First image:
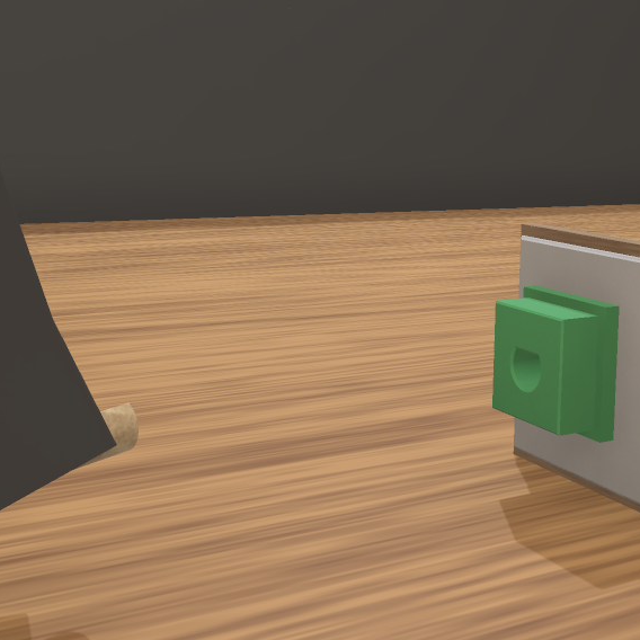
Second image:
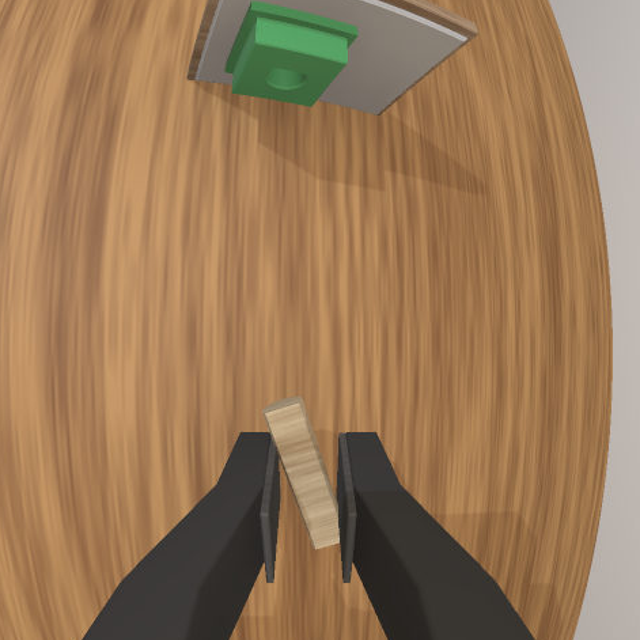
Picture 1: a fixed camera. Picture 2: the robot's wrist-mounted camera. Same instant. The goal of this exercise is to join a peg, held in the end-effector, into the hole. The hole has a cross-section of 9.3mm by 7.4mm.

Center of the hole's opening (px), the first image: (525, 366)
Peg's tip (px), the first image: (120, 423)
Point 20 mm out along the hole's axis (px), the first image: (437, 377)
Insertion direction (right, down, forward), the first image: [0.83, -0.04, 0.56]
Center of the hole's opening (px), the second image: (286, 78)
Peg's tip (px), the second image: (282, 404)
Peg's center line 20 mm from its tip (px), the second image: (310, 485)
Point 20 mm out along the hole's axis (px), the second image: (285, 145)
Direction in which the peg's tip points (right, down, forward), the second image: [-0.30, -0.93, -0.23]
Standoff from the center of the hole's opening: 78.4 mm
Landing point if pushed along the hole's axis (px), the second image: (285, 79)
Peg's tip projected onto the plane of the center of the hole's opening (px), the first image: (525, 370)

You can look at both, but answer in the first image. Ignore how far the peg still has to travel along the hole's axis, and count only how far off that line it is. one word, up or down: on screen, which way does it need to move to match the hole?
up

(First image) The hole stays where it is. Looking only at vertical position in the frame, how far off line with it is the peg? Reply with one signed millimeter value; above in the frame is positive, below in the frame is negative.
-0.8 mm

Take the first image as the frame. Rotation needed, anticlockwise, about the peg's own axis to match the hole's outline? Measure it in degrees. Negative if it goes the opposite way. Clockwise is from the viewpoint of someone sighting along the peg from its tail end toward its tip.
-22

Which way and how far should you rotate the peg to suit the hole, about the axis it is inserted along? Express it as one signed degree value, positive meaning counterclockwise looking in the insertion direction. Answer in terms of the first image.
-22°

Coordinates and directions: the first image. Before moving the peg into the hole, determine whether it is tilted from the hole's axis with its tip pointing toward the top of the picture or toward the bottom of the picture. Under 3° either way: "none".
Up

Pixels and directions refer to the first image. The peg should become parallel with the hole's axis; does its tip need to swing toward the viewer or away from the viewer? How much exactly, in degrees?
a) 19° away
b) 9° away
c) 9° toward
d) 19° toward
d

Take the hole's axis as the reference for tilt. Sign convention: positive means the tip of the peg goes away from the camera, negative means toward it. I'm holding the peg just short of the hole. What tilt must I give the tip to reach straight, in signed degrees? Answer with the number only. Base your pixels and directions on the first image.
-19

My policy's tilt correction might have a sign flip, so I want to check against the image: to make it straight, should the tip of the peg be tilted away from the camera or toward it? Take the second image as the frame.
The tip should be tilted away from the camera.

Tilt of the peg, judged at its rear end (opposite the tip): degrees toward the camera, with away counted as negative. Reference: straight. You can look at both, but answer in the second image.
-10°
